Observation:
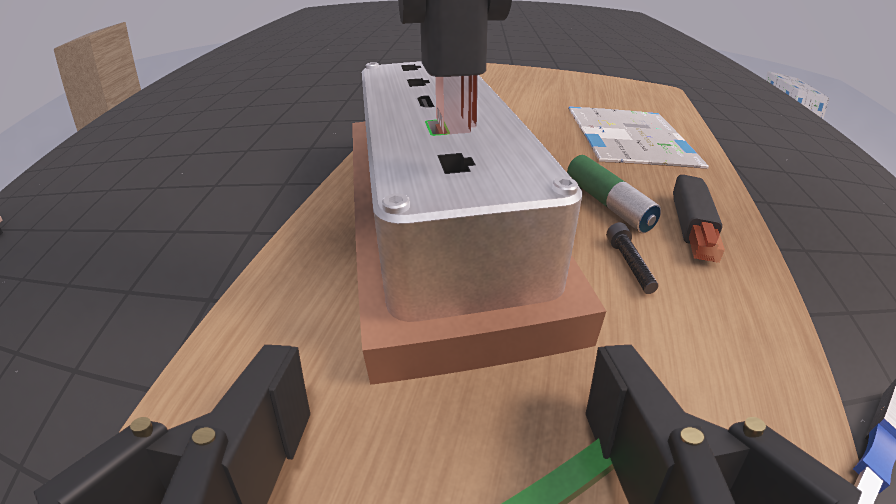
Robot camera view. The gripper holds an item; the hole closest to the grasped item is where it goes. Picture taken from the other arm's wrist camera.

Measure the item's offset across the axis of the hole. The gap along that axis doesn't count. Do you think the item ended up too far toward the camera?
Yes

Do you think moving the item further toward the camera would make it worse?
Yes
